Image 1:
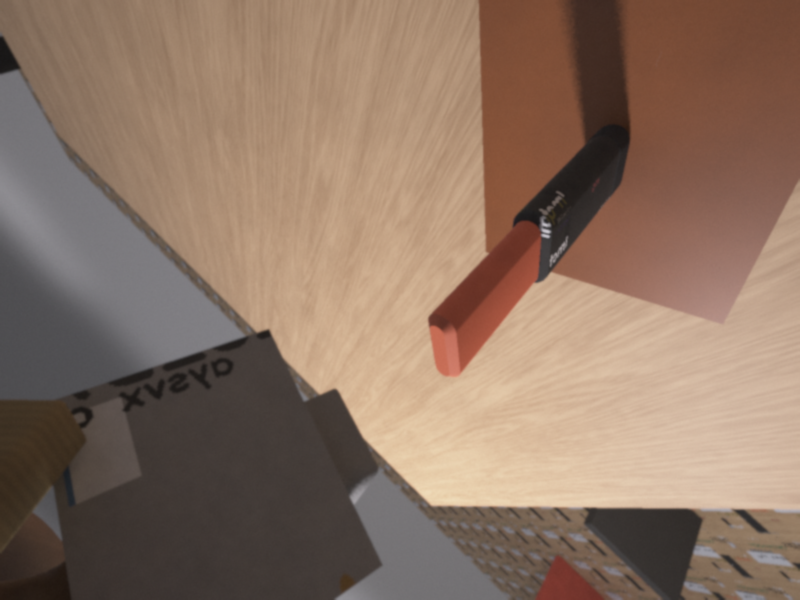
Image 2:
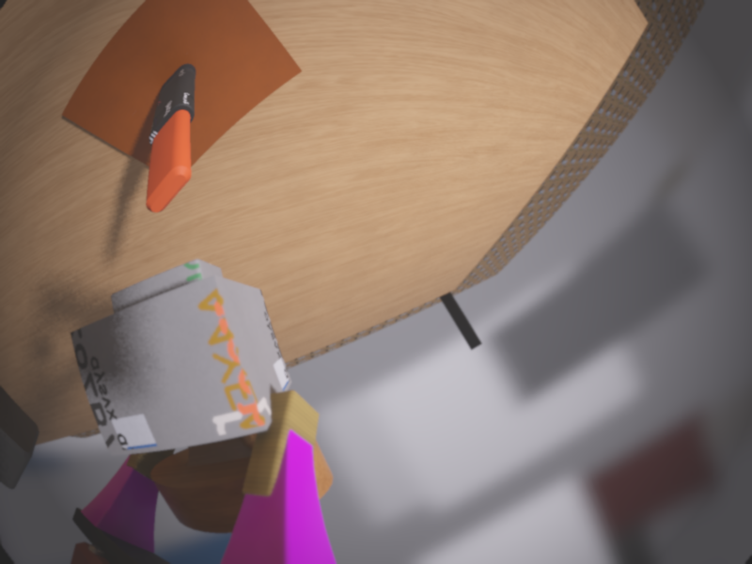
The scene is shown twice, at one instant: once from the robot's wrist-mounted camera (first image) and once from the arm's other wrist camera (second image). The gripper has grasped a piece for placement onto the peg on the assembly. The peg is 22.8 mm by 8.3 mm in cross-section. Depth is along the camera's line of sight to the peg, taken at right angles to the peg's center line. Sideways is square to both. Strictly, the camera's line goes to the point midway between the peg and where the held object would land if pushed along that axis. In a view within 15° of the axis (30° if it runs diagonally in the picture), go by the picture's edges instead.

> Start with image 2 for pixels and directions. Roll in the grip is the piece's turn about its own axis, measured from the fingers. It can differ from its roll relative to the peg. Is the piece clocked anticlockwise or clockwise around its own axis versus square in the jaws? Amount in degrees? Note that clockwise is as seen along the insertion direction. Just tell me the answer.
clockwise, 23°

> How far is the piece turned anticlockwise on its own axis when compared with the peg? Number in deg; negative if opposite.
-23

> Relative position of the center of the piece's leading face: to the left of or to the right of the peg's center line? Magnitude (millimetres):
left, 2.4 mm

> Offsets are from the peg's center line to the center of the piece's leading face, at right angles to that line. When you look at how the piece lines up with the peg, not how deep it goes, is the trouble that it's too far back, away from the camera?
Yes

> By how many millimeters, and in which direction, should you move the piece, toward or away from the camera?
2.3 mm toward the camera

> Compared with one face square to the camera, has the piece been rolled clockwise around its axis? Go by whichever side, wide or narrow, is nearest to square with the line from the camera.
no

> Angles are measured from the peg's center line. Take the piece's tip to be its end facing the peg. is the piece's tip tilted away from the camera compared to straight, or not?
no

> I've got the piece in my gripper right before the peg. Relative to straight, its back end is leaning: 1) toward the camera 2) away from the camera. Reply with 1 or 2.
2
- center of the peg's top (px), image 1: (439, 352)
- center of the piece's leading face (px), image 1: (345, 452)
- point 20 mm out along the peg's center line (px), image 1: (388, 411)
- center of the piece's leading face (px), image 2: (164, 280)
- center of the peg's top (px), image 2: (167, 194)
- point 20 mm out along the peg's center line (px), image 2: (168, 237)
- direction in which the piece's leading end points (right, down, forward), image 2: [-0.31, -0.95, 0.06]
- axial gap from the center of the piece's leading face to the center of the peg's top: 33.6 mm
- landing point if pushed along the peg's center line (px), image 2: (160, 199)
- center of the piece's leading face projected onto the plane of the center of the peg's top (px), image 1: (440, 344)

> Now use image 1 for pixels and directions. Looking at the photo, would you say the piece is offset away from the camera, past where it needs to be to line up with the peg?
No

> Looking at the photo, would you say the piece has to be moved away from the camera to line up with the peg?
Yes
